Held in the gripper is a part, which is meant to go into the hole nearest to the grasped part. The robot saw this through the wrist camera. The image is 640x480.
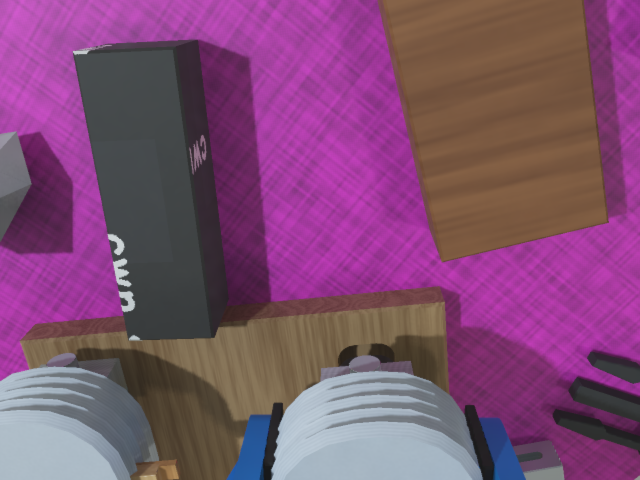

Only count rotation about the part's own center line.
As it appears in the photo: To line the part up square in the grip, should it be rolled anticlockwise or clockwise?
clockwise
